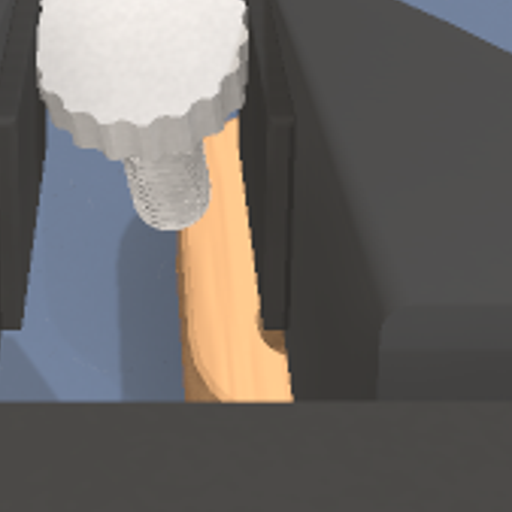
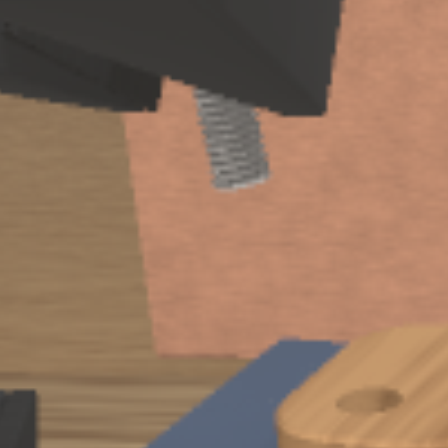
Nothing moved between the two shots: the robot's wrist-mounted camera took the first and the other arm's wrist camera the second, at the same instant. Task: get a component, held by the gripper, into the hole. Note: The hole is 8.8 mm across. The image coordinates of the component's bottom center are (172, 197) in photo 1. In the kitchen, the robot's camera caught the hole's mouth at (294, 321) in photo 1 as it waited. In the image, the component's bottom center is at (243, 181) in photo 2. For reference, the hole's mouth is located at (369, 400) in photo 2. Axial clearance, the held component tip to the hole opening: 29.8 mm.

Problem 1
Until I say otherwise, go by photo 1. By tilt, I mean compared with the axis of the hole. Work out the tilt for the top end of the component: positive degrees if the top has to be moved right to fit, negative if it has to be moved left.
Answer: +7°

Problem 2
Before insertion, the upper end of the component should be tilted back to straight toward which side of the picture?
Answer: Right

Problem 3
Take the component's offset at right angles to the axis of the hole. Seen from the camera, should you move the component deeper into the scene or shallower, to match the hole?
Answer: Deeper

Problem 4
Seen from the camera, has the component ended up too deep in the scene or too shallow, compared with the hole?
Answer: Too shallow

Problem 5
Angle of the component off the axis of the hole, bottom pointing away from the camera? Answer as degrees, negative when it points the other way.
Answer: 1
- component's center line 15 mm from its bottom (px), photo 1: (155, 113)
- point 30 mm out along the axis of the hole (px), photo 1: (316, 181)
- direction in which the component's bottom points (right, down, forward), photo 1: [0.12, 0.67, 0.73]
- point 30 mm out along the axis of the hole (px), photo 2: (347, 181)
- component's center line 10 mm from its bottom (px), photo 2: (225, 107)
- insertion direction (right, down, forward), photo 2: [0.11, 0.94, 0.31]
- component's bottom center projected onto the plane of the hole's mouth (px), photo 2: (268, 394)
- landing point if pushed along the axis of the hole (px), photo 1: (168, 334)

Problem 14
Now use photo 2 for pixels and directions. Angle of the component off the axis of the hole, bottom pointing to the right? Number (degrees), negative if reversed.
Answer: 6

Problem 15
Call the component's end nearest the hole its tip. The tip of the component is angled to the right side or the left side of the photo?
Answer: It is angled to the right side.
